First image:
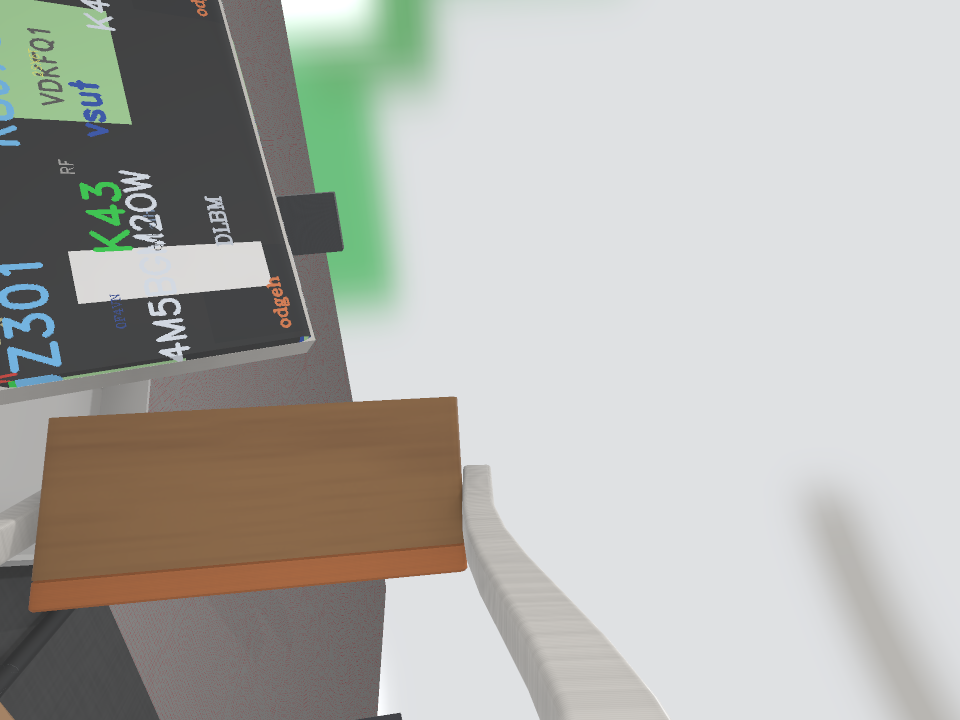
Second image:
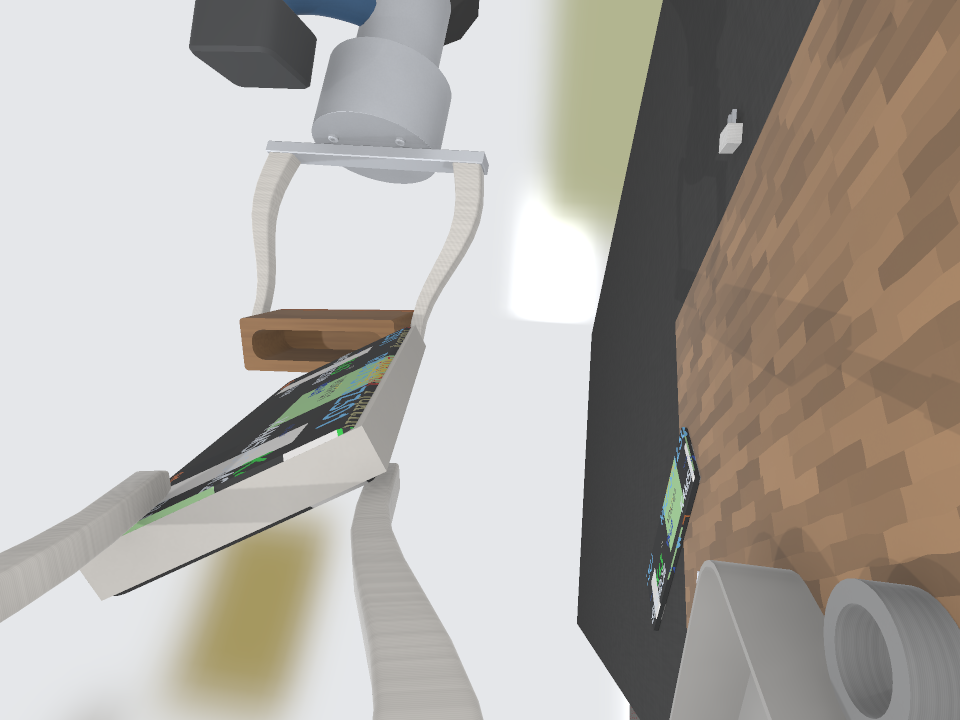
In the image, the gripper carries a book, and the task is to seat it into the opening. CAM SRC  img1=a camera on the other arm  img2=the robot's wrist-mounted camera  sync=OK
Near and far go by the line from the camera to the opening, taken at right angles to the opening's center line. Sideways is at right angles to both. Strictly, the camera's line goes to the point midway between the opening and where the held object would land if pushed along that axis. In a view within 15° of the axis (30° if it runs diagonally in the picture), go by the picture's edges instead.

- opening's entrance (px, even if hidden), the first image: x=277, y=413
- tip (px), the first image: x=176, y=368
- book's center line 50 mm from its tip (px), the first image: x=129, y=162
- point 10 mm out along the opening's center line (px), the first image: x=278, y=365
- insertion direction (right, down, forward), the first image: [0.07, 0.97, -0.22]
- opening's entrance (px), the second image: x=316, y=346
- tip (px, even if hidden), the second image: x=353, y=367
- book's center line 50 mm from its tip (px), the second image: x=322, y=403
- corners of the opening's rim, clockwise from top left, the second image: x=250, y=329, x=382, y=331, x=384, y=363, x=253, y=359
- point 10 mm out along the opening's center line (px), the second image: x=303, y=351
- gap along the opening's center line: 11.5 mm
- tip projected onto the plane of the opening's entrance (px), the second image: x=365, y=360
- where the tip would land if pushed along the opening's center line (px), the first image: x=173, y=423

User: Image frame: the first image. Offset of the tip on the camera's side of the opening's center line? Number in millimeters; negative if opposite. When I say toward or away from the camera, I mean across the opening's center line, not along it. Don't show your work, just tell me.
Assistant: -12.6

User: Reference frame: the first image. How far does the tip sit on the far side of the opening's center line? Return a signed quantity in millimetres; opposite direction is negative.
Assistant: +12.6

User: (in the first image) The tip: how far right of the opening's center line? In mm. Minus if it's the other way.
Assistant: -19.2

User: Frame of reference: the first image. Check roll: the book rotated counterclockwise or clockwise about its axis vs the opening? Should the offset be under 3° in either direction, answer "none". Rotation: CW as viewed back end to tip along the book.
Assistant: counterclockwise

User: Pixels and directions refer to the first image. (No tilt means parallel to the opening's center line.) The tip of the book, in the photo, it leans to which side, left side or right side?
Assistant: right

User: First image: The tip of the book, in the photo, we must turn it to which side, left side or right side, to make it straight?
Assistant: left

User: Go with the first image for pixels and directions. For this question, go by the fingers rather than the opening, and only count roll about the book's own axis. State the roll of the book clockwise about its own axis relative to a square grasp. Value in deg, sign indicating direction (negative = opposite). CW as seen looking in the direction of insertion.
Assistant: -24

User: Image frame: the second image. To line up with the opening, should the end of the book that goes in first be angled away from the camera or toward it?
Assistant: toward

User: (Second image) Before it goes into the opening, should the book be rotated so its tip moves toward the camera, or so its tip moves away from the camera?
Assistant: It should be rotated so its tip moves toward the camera.

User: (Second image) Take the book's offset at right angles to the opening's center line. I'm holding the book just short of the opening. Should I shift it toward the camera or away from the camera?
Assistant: I should shift it away from the camera.

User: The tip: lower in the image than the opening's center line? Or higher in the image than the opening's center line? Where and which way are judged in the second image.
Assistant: lower

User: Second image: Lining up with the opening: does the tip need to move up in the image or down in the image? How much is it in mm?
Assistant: up, 14.2 mm
